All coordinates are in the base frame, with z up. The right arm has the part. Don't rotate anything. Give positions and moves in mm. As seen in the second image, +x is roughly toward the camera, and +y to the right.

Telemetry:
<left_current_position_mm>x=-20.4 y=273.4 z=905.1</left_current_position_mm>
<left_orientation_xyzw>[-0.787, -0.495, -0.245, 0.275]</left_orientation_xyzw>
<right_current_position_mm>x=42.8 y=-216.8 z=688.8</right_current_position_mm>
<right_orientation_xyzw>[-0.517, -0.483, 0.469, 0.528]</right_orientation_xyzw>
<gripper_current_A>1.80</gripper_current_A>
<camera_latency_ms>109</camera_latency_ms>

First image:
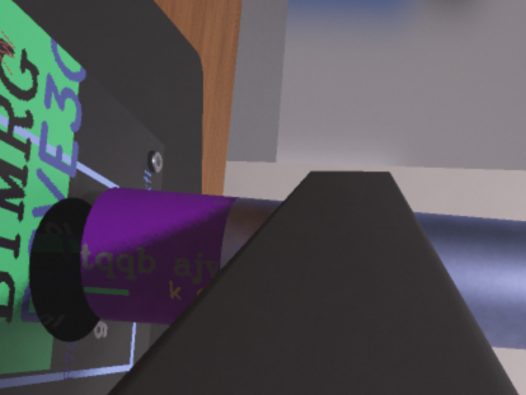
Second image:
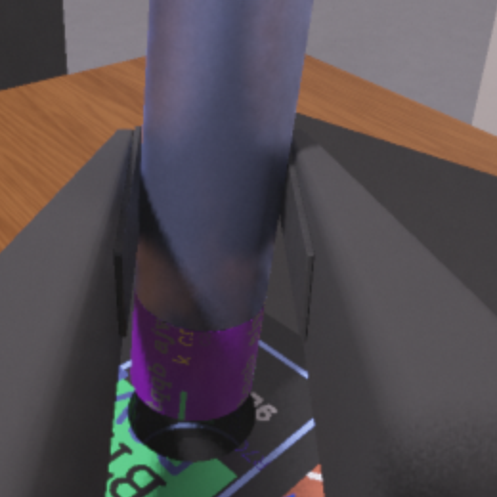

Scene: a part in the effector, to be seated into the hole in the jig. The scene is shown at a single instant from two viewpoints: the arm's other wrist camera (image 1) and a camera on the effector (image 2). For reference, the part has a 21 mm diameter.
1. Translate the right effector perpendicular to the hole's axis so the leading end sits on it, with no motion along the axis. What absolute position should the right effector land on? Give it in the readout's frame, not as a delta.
x=46.8 y=-217.0 z=688.8
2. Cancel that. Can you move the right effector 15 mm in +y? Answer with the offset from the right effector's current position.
x=0.0 y=15.0 z=0.0
